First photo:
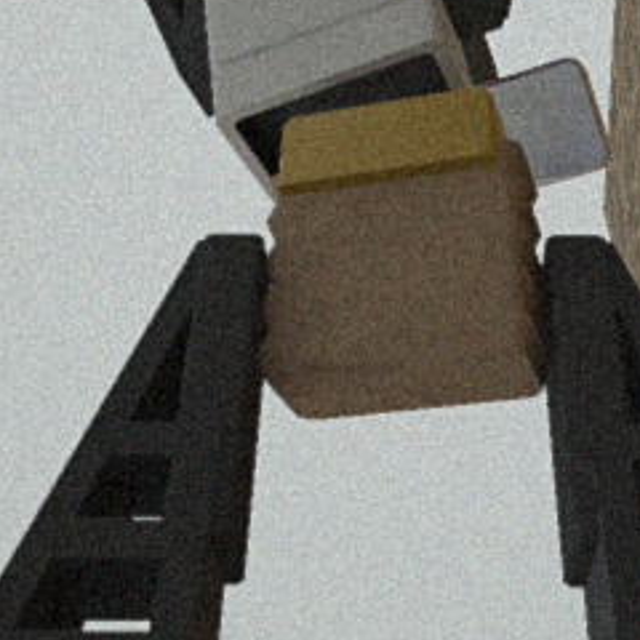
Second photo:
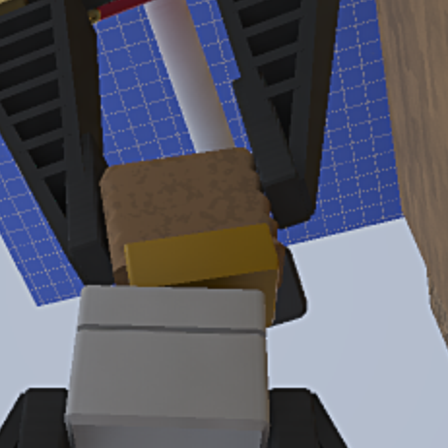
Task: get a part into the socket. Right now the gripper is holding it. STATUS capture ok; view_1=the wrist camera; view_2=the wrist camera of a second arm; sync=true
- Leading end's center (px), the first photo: (405, 143)
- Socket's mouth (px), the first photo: (356, 132)
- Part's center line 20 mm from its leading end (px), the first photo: (404, 294)
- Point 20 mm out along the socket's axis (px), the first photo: (383, 266)
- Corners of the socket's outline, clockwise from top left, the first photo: (230, 122), (432, 49), (474, 141), (290, 205)
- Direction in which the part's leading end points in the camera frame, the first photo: [0.01, -0.80, 0.60]
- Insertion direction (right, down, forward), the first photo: [-0.17, -0.74, 0.66]
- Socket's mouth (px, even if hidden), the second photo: (172, 328)
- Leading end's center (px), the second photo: (206, 309)
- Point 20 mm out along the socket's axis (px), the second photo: (176, 238)
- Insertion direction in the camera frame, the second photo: [-0.05, 0.78, -0.62]
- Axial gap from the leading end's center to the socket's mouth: 4.8 mm
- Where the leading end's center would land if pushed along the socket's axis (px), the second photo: (206, 332)
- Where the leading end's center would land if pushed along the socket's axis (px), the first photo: (398, 113)

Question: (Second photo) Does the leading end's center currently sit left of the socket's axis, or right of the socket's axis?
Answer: Right

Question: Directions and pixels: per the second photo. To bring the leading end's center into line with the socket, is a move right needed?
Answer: No

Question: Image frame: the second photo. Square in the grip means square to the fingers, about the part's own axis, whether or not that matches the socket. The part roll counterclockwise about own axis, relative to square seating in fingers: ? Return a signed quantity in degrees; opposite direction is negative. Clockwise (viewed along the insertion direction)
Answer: 15.5

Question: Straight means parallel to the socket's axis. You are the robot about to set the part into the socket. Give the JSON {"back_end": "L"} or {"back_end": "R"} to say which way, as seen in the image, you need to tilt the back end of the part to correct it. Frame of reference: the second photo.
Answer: {"back_end": "R"}

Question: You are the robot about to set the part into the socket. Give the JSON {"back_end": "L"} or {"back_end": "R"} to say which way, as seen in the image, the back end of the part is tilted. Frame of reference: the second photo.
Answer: {"back_end": "L"}

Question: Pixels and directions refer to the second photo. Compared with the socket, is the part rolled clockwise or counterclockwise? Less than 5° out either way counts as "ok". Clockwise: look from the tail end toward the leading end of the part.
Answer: ok
